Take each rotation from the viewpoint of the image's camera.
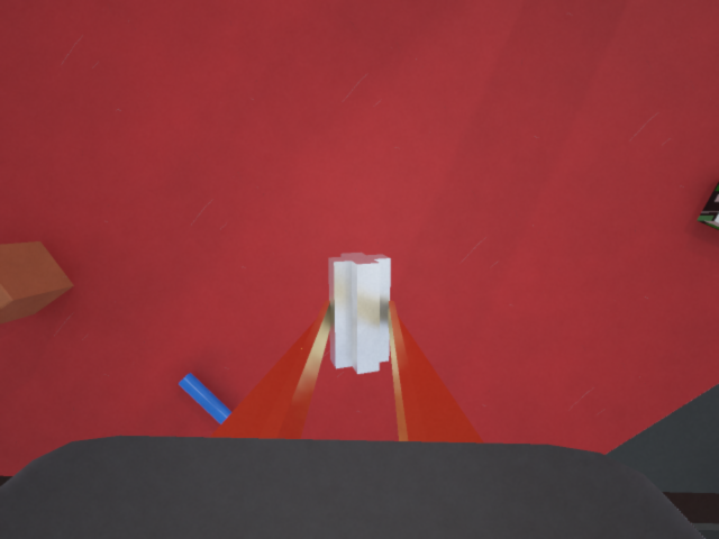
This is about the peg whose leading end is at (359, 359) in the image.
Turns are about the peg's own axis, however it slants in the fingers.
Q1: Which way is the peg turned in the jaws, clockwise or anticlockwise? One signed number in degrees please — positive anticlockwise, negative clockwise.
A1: +20

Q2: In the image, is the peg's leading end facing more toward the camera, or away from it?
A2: away
